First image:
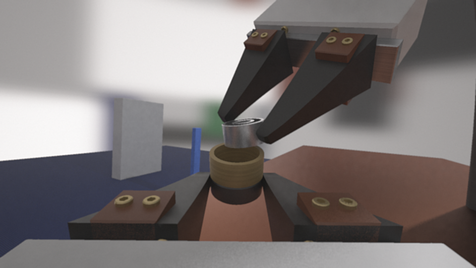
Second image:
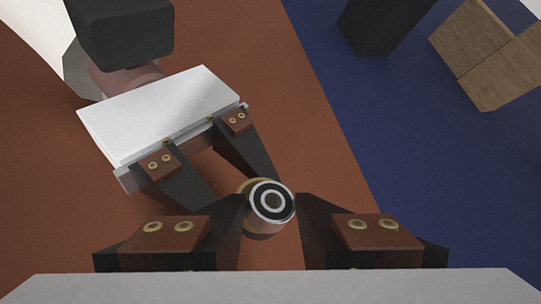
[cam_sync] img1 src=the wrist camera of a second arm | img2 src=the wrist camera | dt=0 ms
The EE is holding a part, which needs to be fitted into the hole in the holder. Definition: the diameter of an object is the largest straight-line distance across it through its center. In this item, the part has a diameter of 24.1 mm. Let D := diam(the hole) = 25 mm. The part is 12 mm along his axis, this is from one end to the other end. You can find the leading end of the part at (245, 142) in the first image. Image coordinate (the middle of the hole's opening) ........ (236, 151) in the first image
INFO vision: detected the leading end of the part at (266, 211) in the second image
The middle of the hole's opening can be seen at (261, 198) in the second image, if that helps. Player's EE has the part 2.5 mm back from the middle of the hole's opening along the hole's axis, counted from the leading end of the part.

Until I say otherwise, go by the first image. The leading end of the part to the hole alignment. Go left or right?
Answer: left
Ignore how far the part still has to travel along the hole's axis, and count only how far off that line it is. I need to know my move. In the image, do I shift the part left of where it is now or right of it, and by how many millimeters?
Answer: Left of it, 5 mm
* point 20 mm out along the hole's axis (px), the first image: (237, 116)
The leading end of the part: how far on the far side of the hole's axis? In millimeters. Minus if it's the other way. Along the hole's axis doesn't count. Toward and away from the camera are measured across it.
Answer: +8
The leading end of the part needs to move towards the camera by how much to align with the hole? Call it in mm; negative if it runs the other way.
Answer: +8
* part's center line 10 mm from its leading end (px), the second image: (272, 202)
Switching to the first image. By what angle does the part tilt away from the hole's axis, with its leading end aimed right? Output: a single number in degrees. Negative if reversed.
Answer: +8
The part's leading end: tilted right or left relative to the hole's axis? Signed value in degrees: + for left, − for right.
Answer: -8
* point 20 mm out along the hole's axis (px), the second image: (264, 178)
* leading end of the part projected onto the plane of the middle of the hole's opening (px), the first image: (245, 146)
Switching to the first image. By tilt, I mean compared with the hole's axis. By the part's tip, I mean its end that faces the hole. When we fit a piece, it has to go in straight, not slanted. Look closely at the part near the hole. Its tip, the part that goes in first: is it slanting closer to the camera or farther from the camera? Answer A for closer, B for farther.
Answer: A
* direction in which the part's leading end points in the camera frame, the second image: [-0.30, 0.63, 0.72]
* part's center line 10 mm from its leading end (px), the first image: (243, 124)
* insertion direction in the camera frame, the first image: [-0.01, 0.94, 0.34]
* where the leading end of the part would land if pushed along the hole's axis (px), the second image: (266, 213)
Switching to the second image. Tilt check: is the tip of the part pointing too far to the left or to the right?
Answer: left
